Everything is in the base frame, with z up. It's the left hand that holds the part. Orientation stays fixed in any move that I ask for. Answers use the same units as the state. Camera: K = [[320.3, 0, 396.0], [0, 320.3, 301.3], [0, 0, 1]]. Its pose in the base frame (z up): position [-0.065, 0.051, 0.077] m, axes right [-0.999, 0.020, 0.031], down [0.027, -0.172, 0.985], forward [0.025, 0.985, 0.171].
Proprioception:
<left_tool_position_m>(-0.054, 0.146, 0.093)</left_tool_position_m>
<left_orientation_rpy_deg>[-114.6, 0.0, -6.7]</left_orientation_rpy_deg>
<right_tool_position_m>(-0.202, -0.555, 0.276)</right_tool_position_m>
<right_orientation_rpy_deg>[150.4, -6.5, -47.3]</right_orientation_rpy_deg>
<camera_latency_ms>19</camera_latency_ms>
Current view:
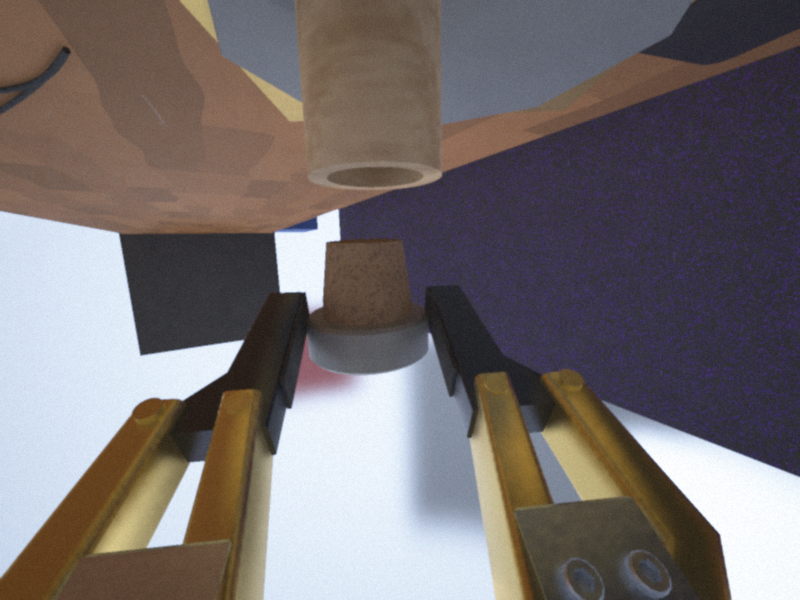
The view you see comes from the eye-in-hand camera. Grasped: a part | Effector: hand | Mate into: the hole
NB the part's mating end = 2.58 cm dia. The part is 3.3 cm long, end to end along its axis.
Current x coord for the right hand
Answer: -0.202
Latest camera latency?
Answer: 19 ms
